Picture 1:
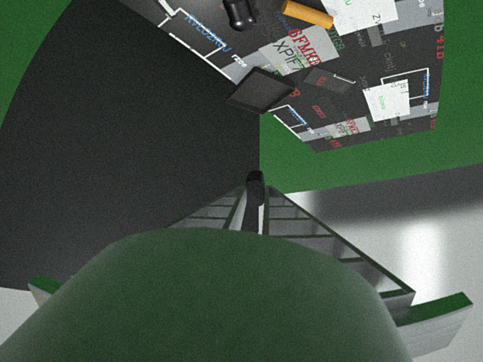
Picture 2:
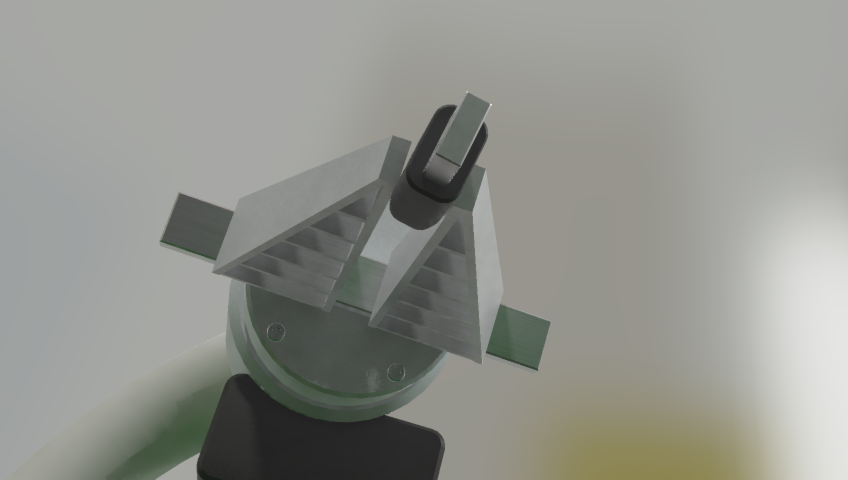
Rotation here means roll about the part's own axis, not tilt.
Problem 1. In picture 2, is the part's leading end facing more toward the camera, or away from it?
Toward

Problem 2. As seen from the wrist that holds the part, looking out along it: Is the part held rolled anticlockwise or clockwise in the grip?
Anticlockwise
